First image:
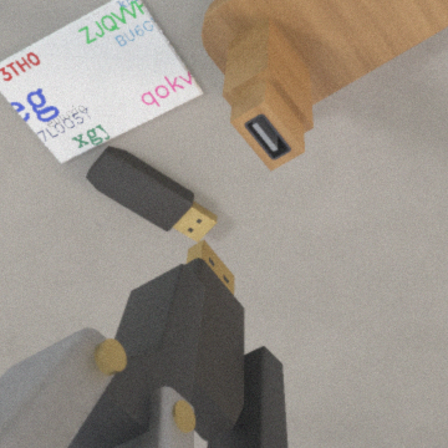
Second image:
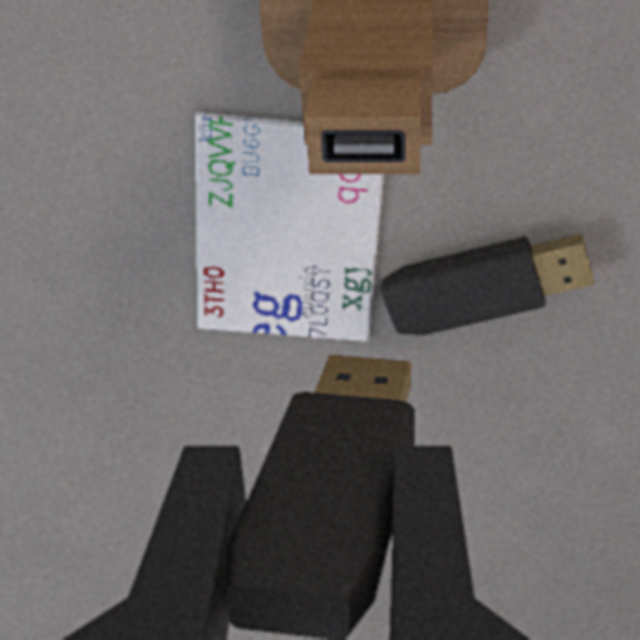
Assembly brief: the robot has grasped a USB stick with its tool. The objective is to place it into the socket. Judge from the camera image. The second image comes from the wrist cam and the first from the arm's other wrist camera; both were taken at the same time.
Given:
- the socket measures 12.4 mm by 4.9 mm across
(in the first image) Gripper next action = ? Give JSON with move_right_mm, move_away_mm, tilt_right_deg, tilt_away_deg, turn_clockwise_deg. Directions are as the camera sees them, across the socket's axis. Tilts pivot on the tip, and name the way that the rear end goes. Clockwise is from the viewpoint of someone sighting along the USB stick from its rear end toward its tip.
{"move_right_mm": 11.3, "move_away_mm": -11.9, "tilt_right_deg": -1, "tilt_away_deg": 11, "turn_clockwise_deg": 0}
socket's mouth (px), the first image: x=267, y=137
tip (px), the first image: x=211, y=262
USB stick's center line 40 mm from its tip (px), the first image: x=200, y=379
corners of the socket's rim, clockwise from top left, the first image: x=246, y=124, x=262, y=115, x=289, y=149, x=273, y=158
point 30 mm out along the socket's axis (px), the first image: x=266, y=208
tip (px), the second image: x=370, y=369
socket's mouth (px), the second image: x=363, y=146
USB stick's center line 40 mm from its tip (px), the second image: x=304, y=563
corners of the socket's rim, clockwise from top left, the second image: x=324, y=133, x=401, y=133, x=402, y=159, x=325, y=159
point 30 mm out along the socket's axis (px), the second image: x=353, y=253
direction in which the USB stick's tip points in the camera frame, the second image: [0.14, -0.42, 0.90]
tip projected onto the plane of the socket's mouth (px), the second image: x=378, y=229
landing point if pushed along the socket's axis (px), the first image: x=221, y=172
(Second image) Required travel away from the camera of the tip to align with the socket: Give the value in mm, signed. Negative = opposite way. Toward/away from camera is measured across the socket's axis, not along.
-16
